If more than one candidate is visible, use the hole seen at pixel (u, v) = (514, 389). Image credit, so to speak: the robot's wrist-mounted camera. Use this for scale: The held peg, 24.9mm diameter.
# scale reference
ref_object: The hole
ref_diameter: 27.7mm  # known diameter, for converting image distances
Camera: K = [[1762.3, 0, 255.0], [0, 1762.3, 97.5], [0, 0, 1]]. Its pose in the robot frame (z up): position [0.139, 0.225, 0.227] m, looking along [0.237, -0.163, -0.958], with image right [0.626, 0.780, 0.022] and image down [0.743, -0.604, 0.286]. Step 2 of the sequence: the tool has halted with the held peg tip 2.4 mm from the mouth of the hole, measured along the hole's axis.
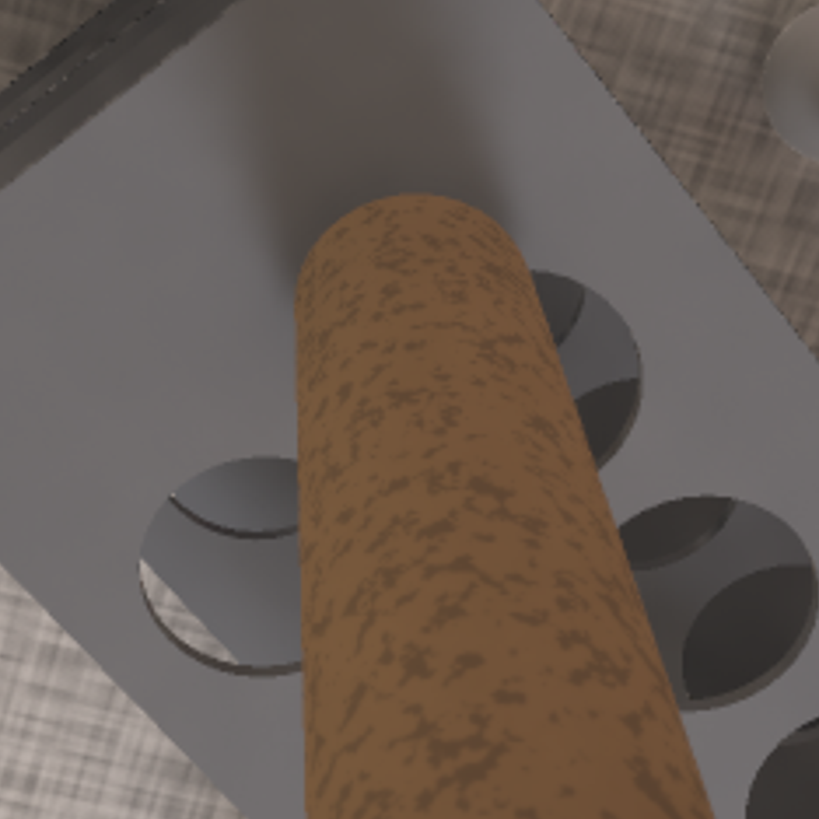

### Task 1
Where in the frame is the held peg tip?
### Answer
[413, 305]

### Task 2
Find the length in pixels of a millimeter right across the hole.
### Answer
9.4

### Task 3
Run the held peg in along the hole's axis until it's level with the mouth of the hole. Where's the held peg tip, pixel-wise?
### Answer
[411, 296]

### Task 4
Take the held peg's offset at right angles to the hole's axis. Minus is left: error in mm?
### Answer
-7.4 mm

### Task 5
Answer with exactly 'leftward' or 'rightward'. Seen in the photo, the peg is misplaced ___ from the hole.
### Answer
leftward

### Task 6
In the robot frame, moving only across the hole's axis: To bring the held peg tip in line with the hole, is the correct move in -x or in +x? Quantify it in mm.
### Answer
+x, 15.6 mm

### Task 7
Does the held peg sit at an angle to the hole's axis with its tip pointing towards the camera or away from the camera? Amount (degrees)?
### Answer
Towards, 1°

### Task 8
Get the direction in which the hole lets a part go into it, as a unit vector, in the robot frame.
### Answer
[0.00, 0.00, -1.00]

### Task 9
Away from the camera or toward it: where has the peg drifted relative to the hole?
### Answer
Toward it

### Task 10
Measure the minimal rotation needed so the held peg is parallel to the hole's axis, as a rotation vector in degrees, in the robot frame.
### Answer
[-2, 0, 0]

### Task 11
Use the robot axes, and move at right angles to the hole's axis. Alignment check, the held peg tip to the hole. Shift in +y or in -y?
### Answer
+y

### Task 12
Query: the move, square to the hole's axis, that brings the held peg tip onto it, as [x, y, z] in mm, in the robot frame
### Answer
[15.6, 2.1, 0.0]
